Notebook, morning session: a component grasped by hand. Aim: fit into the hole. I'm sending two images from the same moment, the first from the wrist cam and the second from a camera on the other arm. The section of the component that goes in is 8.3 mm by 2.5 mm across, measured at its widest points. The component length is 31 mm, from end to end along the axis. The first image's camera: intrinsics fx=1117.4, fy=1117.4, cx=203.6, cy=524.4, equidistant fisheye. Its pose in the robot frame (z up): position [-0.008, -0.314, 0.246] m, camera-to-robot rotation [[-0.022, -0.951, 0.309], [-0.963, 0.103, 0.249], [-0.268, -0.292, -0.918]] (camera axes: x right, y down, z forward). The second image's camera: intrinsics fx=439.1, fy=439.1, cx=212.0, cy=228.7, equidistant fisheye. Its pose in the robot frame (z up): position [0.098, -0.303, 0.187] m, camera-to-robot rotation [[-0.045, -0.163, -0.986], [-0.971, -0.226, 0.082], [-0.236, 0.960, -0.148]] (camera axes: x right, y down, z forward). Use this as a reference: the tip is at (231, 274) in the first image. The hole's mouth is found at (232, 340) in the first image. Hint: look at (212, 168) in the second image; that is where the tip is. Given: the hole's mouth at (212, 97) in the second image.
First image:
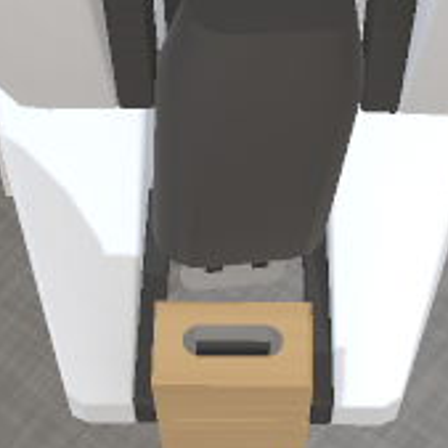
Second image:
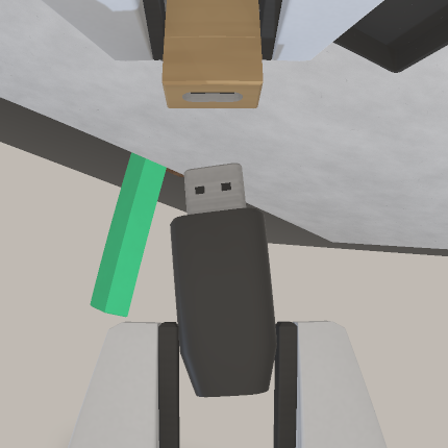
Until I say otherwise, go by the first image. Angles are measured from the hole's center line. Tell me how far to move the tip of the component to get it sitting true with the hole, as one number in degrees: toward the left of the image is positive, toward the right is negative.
-5°
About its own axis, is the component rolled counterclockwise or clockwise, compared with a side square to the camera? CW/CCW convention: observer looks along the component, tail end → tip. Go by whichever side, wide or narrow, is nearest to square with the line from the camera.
Counterclockwise
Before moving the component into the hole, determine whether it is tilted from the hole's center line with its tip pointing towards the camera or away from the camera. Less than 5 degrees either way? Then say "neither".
neither
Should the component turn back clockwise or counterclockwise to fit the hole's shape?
clockwise
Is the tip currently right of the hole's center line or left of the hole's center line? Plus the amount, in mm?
0.0 mm
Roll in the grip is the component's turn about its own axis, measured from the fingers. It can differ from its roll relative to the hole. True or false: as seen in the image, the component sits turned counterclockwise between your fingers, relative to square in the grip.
True
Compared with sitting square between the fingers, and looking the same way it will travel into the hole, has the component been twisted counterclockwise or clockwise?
counterclockwise
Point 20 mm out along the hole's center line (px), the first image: (230, 213)
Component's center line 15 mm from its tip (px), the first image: (247, 162)
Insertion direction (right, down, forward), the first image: [0.03, 0.32, 0.95]
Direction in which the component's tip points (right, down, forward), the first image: [-0.05, 0.32, 0.95]
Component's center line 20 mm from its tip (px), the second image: (225, 311)
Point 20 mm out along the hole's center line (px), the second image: (212, 228)
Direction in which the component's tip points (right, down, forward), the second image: [-0.09, -0.98, 0.18]
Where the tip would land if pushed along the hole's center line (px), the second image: (212, 97)
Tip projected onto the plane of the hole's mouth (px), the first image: (232, 340)
